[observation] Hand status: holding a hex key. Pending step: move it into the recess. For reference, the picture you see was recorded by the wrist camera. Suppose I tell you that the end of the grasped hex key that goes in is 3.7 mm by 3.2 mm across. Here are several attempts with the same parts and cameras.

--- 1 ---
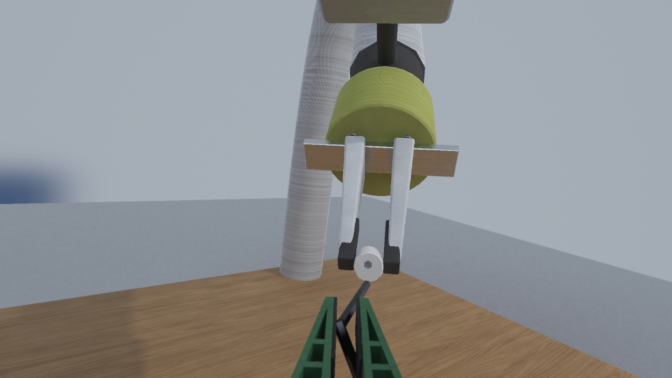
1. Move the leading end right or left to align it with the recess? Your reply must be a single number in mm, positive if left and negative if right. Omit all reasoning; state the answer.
0
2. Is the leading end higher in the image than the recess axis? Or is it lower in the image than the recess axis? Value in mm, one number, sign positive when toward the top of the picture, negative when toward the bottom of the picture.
-6
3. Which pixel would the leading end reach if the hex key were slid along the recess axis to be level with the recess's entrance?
[367, 278]
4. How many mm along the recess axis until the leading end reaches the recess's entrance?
Hard to tell when looking along the axis: roughly 0 to 18 mm. A side view would help.

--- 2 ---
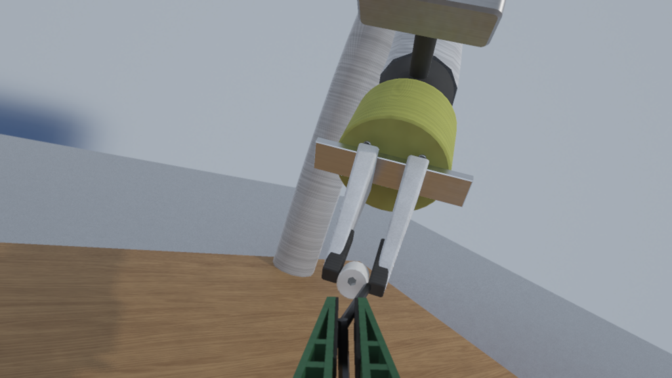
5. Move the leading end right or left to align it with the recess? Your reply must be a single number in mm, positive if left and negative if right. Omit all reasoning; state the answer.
7
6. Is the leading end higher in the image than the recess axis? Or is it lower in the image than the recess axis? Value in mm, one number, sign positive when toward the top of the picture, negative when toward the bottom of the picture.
-2
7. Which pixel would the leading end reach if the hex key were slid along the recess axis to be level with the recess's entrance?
[367, 286]
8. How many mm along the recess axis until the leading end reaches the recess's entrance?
Hard to tell when looking along the axis: roughly 0 to 8 mm. A side view would help.

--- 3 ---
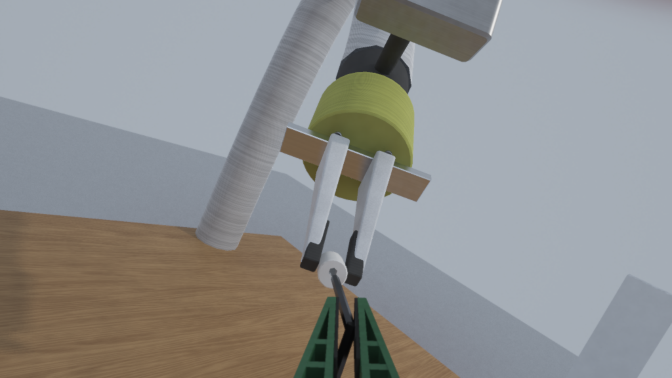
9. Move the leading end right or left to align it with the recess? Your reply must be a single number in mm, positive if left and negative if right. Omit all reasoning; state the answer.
0
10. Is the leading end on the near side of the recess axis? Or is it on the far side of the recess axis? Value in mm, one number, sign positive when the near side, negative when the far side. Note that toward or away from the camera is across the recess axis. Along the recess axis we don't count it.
0
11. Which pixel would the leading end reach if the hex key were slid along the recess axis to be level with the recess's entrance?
[332, 271]
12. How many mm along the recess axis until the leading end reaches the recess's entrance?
10 mm

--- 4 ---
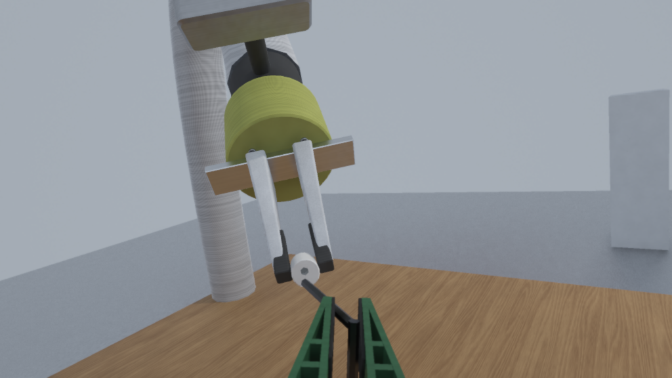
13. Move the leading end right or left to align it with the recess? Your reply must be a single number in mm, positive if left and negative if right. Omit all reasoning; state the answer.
-1
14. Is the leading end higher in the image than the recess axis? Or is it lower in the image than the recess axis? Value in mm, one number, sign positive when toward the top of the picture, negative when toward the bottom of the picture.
0
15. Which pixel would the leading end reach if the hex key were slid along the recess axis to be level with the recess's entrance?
[301, 271]
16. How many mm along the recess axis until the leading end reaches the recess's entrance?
Hard to tell when looking along the axis: roughly 7 to 28 mm. A side view would help.
